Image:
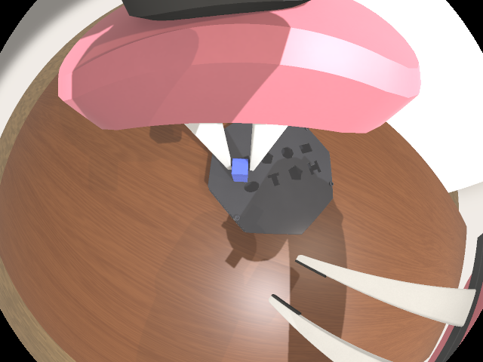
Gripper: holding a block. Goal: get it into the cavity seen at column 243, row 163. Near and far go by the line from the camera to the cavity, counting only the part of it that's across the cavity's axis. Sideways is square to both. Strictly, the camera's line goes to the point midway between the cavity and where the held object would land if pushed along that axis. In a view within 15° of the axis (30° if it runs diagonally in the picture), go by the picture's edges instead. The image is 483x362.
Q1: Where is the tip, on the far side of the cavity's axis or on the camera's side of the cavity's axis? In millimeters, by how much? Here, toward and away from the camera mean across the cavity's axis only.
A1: Camera's side, 15 mm
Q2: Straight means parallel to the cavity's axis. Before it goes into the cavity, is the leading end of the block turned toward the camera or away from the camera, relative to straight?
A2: away
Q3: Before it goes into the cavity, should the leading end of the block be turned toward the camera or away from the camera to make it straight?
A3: toward
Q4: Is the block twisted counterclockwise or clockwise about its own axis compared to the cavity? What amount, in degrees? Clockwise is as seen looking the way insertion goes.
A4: Clockwise, 21 degrees
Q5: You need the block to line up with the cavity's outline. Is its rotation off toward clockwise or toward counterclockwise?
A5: It's off toward clockwise.
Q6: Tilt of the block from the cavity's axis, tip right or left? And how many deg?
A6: Right, 7 degrees
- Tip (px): (241, 175)
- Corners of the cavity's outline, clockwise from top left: (234, 158), (248, 155), (253, 168), (239, 172)
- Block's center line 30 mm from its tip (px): (240, 167)
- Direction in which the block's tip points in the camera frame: [0.02, 0.20, 0.98]
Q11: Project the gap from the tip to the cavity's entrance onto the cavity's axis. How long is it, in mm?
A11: Can't tell exactly from this far: about 0 to 13 mm. A closer look would settle it.
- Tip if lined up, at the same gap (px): (244, 162)
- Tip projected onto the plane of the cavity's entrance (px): (240, 176)
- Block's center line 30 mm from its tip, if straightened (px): (244, 165)
